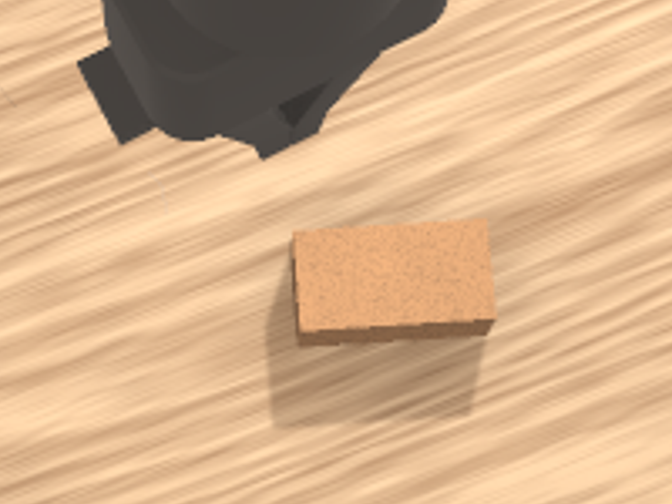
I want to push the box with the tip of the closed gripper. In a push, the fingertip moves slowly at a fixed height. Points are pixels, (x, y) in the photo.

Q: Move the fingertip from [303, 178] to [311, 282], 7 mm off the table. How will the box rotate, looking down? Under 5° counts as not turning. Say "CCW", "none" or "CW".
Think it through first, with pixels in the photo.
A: In the photo, it goes mostly down.
The center of mass is at [390, 283]. Projected to the push's height, it's at [389, 288].
The push's line passes left of the center of mass.
Pushing down, left of the center of mass, turns it counterclockwise.
Answer: CCW
